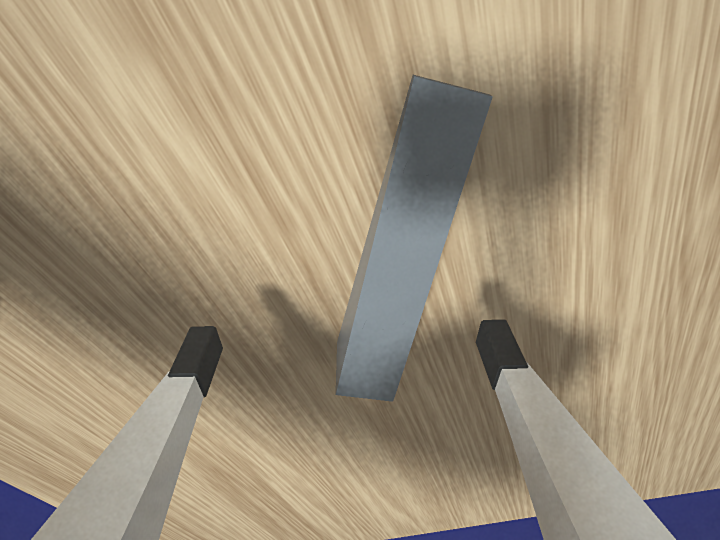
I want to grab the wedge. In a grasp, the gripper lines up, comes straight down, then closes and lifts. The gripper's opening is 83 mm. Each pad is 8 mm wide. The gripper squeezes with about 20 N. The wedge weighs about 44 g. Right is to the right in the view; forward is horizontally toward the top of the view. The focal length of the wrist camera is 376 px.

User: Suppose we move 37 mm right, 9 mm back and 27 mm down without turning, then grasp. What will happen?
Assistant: It's held firmly, and lifts cleanly.
